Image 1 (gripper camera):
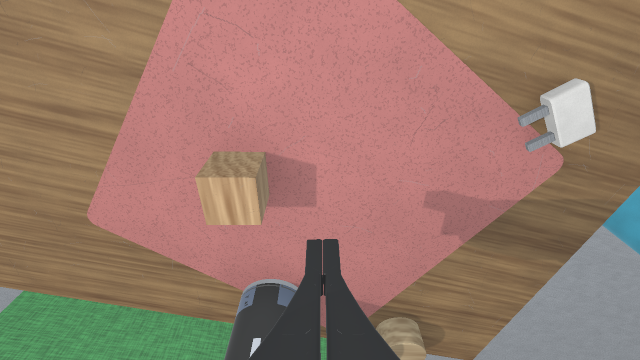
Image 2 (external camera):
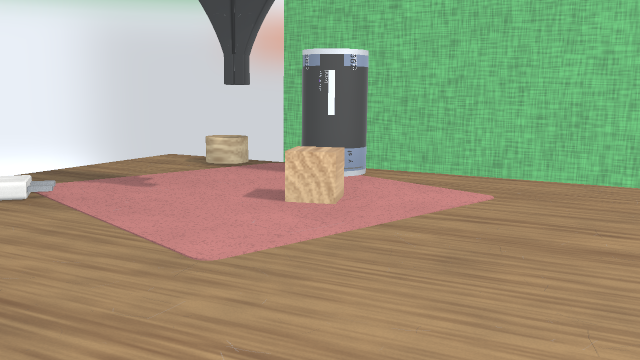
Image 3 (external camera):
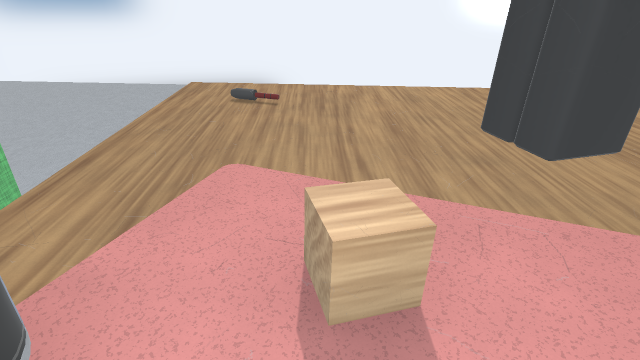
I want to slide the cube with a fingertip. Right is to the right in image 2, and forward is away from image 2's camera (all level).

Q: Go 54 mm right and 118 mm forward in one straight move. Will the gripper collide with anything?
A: Yes.
